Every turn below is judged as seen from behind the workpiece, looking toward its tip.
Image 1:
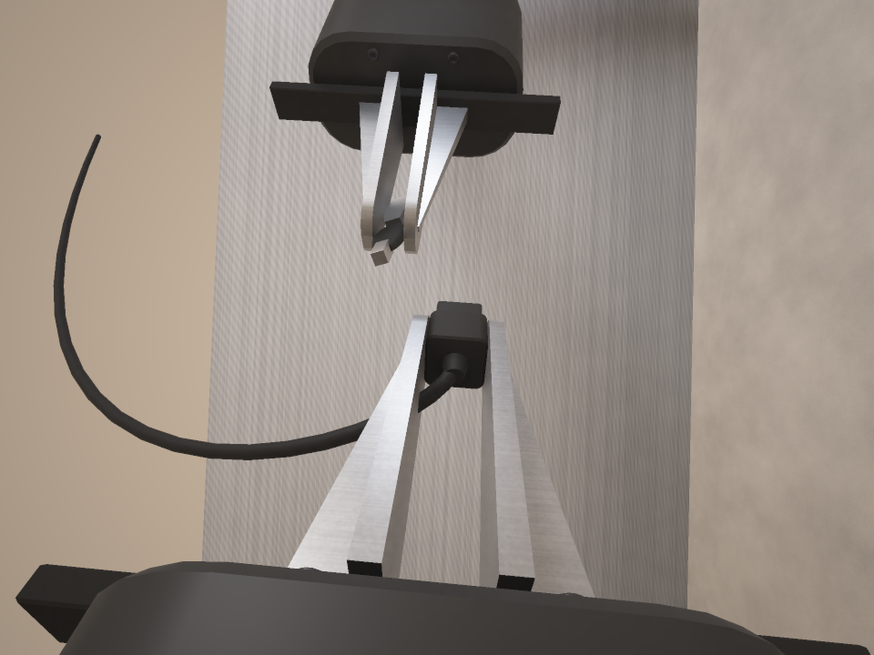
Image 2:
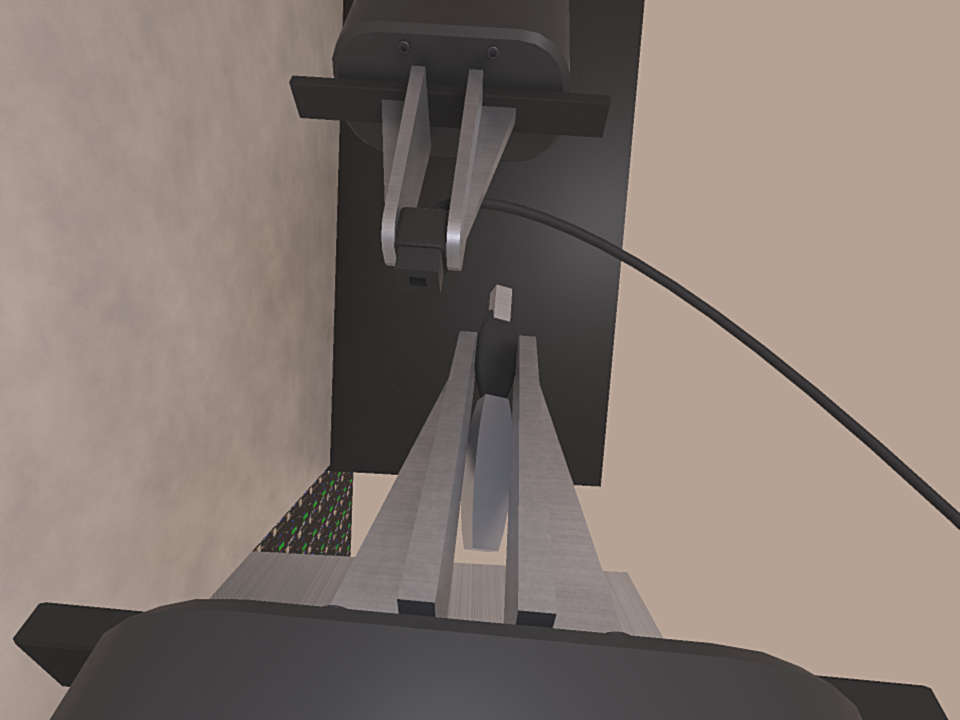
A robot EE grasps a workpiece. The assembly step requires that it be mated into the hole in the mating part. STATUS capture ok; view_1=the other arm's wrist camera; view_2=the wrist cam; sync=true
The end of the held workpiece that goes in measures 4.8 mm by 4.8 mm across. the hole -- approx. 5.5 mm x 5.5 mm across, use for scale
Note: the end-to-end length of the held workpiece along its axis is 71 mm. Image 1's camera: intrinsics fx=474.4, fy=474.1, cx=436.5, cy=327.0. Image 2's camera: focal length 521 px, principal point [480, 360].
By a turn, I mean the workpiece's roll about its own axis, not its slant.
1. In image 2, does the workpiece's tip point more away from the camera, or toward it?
away
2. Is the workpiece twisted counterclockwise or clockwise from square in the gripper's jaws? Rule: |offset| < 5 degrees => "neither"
clockwise
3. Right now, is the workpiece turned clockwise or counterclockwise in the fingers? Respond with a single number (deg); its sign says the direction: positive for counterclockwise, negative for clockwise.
-20
